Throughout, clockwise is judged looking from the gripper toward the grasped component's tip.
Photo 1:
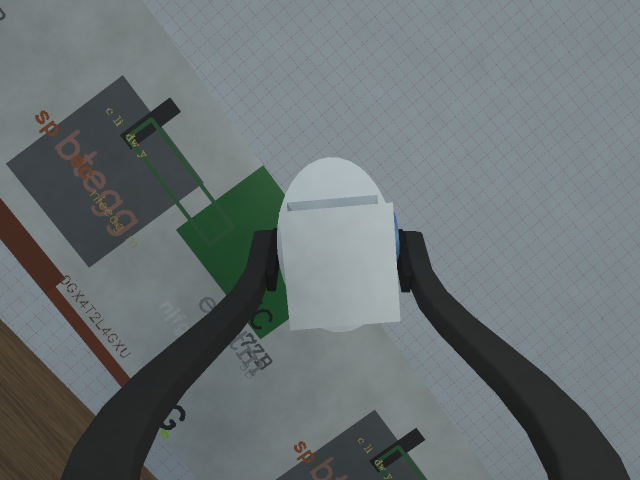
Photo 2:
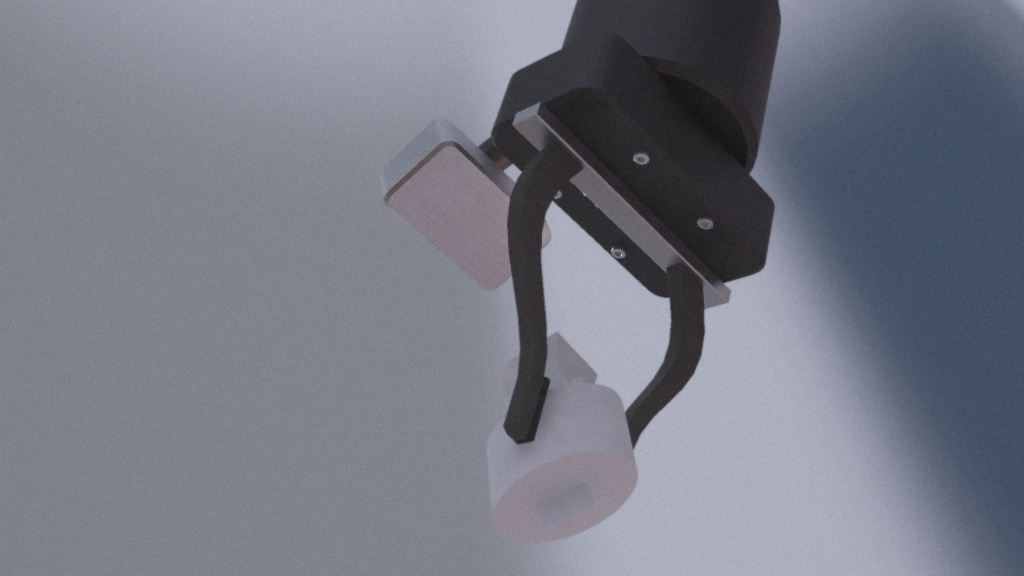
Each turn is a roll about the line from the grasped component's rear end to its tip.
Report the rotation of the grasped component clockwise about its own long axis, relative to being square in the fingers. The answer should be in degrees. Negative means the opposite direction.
-5

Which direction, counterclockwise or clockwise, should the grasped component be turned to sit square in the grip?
clockwise
